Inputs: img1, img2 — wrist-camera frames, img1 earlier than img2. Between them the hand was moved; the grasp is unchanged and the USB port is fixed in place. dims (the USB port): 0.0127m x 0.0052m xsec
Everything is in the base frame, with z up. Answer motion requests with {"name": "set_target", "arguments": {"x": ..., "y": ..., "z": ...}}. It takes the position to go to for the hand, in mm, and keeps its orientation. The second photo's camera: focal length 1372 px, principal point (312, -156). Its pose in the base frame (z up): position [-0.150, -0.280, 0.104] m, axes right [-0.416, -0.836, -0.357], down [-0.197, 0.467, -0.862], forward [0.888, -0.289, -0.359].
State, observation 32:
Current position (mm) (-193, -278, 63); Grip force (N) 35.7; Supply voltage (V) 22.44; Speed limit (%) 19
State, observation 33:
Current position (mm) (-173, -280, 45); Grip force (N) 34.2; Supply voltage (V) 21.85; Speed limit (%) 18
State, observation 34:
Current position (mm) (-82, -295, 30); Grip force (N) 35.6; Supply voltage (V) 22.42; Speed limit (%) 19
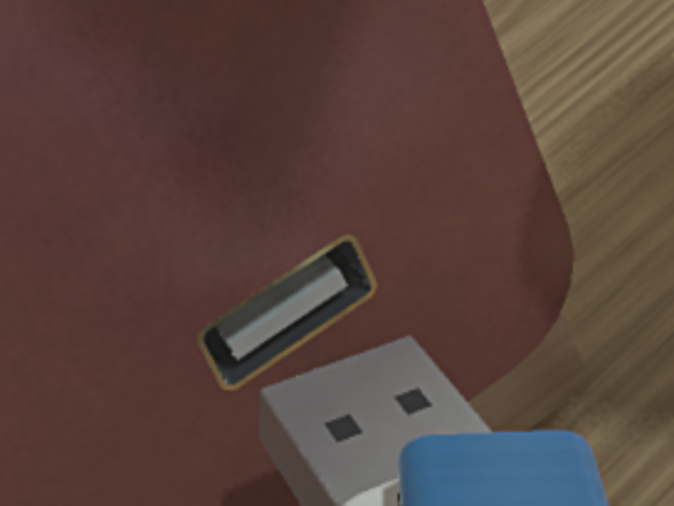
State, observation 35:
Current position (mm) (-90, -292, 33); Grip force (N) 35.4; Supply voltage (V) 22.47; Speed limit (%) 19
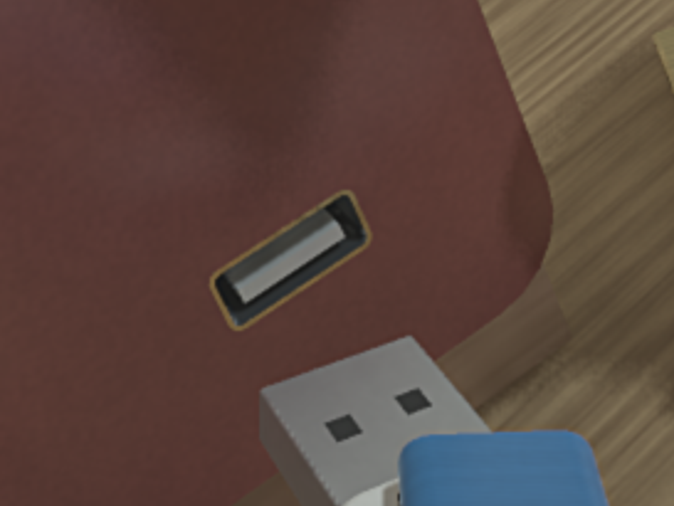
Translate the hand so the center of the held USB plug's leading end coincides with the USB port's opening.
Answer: {"name": "set_target", "arguments": {"x": -75, "y": -295, "z": 33}}
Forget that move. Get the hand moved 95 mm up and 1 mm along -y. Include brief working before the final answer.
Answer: Now at (-90, -292, 33)
Move by (0, -1, 95)
x: -90 + 0 = -90
y: -292 - 1 = -293
z: 33 + 95 = 128
Final answer: {"name": "set_target", "arguments": {"x": -90, "y": -293, "z": 128}}
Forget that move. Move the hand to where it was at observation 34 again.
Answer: {"name": "set_target", "arguments": {"x": -82, "y": -295, "z": 30}}
